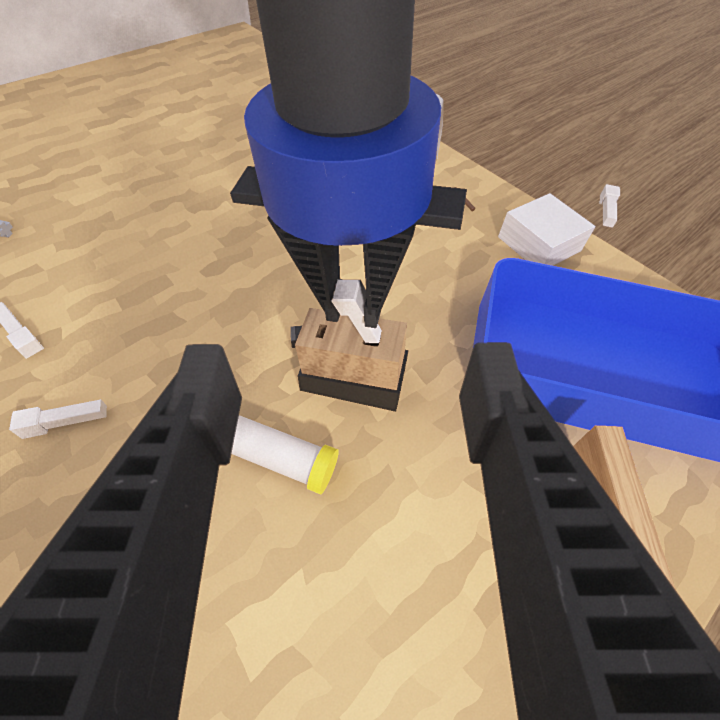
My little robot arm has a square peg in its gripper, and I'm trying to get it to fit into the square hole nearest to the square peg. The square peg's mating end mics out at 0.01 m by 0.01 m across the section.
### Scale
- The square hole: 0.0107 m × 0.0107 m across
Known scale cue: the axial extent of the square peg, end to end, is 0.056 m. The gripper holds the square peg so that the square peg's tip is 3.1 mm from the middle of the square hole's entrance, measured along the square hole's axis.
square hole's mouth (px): (371, 339)
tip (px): (373, 335)
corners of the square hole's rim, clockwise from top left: (365, 331), (381, 334), (378, 346), (362, 344)
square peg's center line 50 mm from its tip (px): (348, 295)
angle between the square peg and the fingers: 18 degrees
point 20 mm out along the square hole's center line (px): (371, 319)
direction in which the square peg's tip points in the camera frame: [0.29, 0.41, 0.87]
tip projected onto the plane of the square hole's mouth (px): (373, 338)
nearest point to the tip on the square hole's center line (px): (371, 336)
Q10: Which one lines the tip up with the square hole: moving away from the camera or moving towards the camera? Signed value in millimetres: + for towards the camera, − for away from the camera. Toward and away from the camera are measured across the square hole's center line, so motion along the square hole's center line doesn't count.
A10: 0.3
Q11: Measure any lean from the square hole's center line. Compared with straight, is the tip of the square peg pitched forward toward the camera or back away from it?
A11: The tip is pitched back away from the camera.
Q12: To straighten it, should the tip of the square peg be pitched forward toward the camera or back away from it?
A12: The tip should be pitched forward toward the camera.
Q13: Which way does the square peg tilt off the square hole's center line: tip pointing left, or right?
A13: right
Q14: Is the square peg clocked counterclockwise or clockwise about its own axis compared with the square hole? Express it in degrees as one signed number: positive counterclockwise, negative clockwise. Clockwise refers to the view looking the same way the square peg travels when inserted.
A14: 0
